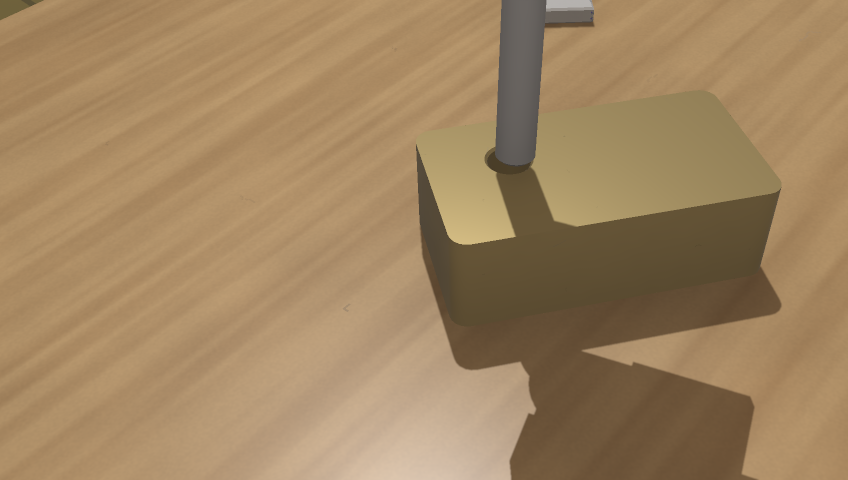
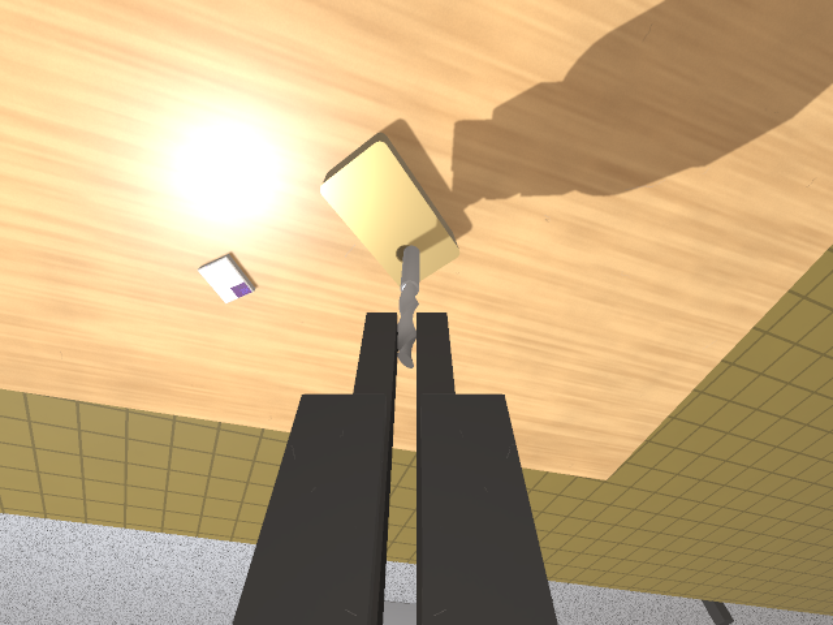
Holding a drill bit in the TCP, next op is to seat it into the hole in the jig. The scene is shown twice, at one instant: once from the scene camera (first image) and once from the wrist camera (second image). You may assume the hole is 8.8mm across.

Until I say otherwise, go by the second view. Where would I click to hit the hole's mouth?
x=405, y=253
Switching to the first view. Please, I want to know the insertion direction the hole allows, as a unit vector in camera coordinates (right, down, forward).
[0.03, 0.74, 0.67]
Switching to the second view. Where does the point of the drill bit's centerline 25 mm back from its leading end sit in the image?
x=410, y=277
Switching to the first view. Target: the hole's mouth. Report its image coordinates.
x=509, y=159
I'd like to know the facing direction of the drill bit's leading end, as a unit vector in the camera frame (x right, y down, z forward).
[0.00, 0.79, 0.61]
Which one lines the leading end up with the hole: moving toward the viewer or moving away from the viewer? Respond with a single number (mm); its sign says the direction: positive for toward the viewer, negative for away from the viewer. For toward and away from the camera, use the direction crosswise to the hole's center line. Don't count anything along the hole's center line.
-3.4
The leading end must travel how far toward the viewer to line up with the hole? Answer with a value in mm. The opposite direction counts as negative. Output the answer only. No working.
-3.4
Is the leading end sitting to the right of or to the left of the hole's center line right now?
Right
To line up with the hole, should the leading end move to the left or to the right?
Left
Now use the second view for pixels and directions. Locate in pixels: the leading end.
x=411, y=252
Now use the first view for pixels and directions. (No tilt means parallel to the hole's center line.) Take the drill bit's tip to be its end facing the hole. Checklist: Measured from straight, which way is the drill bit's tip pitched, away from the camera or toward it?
The tip is pitched 4° toward the camera.
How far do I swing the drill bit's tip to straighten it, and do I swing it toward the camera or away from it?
4°, away from the camera
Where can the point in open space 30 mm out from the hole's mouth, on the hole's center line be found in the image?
x=513, y=27
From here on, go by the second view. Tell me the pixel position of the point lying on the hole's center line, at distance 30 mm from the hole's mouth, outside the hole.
x=408, y=284
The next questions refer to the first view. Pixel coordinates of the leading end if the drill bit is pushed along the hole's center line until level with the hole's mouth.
x=514, y=169
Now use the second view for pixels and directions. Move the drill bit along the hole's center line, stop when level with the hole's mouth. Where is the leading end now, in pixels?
x=411, y=249
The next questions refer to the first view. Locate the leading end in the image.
x=515, y=157
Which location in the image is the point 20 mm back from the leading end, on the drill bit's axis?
x=520, y=66
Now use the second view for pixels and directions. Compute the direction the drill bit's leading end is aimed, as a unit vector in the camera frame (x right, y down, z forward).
[0.01, -0.56, 0.83]
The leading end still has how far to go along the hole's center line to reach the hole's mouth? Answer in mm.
3.1 mm
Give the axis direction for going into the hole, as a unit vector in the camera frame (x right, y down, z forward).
[-0.06, -0.55, 0.83]
